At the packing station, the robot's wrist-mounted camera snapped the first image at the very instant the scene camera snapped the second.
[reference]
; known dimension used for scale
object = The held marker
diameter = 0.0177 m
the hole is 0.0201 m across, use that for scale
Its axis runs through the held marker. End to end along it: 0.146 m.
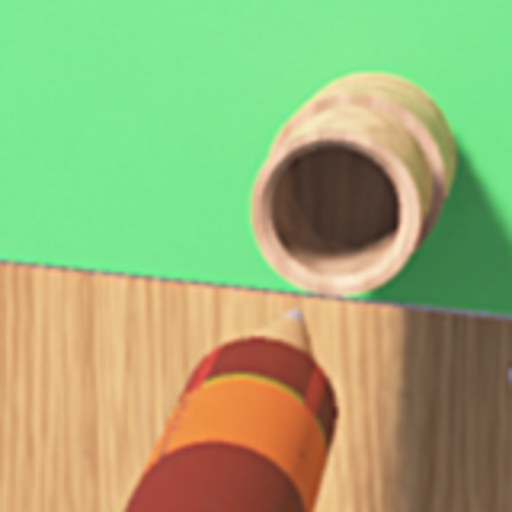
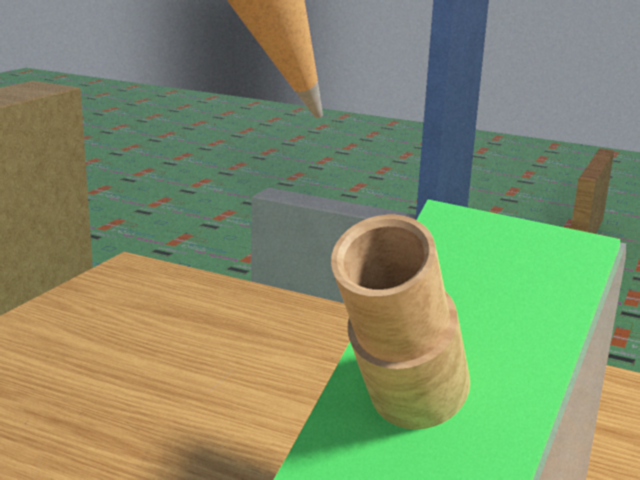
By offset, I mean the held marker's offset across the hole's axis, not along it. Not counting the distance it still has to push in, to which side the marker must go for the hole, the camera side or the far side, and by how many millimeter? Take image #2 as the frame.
To the camera side, 3.1 mm.
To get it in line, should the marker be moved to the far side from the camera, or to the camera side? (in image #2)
To the camera side, 3.1 mm.
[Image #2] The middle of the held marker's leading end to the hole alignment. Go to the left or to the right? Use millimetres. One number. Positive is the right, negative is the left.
+5.0
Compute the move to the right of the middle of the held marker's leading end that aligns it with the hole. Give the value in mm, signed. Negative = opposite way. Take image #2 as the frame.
+5.0
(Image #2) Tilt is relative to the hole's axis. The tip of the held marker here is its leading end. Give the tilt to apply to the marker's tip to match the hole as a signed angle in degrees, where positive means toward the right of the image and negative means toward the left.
-5°
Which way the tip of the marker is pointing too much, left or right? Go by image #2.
It points too much to the right.
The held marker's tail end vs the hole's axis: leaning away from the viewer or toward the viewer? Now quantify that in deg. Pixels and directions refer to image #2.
Away, 2°
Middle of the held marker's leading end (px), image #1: [296, 315]
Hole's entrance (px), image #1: [334, 213]
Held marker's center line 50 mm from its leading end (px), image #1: [242, 460]
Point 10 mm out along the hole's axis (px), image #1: [326, 225]
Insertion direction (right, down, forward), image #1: [0.02, -0.27, 0.96]
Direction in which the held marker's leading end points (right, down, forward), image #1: [0.00, -0.35, 0.94]
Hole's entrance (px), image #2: [382, 253]
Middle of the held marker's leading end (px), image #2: [318, 115]
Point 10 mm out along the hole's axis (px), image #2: [375, 226]
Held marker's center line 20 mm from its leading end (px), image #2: [285, 37]
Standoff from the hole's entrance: 43.7 mm
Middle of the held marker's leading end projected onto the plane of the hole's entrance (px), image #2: [360, 250]
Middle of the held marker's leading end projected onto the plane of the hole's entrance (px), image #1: [335, 251]
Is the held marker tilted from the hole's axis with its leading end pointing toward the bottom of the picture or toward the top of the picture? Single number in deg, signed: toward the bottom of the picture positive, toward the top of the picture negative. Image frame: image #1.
-5
